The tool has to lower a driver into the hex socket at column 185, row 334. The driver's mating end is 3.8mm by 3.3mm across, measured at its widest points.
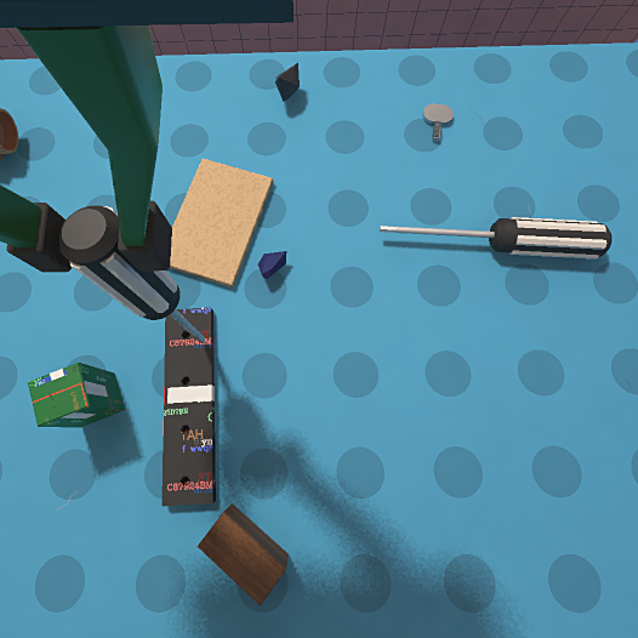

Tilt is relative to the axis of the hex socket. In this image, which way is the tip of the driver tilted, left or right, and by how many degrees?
Right, 4.2 degrees
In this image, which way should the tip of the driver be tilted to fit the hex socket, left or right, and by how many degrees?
Left, 4.2 degrees
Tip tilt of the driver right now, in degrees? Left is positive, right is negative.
-4.2°
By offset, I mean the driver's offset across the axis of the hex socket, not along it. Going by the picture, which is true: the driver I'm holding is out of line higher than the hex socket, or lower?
lower
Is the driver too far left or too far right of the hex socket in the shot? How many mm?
Right, 10.8 mm
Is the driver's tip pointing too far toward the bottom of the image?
Yes
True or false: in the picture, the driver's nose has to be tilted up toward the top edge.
True
